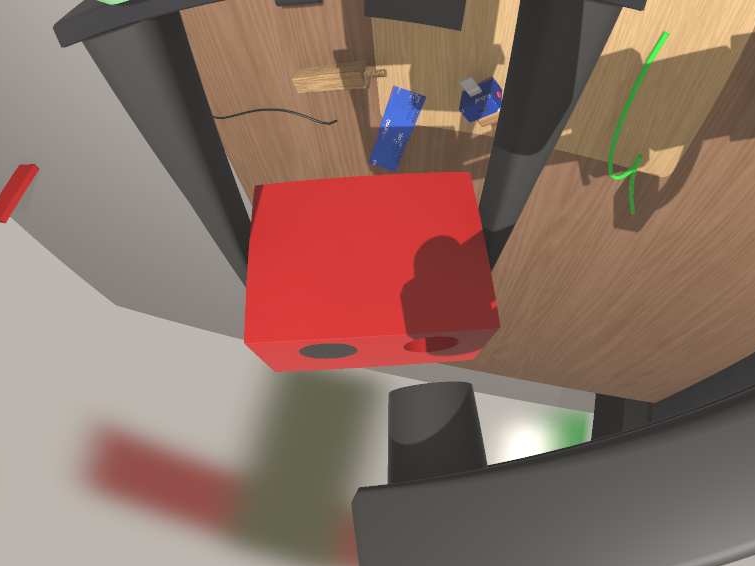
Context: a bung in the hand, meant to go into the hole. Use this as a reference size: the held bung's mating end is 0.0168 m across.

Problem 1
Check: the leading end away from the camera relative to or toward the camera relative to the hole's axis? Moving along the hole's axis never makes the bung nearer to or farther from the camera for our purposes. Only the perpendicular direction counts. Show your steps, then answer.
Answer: Leading end at (430, 390), hole at (431, 344)
Gap along the axis ≈ 22.9 mm
Pushed straight in, it lands at (417, 262)
Its miss has a component of 77.8 px toward the camera
Scale that way ≈ 1.36 px/mm
Offset = 77.8 / 1.36 = 57.2 mm
Final answer: Toward

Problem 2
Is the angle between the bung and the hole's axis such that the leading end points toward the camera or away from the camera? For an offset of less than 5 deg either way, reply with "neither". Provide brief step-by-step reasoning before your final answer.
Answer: If it were straight, the bung would be seen about 81° from end-on
It's seen about 81° from end-on
Its tail end leans 81 - 81 = 0°
Final answer: neither

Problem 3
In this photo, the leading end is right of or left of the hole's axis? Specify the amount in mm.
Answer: Left, 1.2 mm

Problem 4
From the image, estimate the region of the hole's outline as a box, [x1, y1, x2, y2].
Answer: [403, 336, 459, 352]

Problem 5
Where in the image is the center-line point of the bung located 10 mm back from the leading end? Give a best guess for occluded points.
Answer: (436, 451)

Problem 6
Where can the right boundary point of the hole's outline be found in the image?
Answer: (459, 341)

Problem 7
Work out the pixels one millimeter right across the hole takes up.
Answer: 3.3

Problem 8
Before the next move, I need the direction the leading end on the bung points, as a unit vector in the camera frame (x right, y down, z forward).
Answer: [-0.06, -0.93, 0.36]
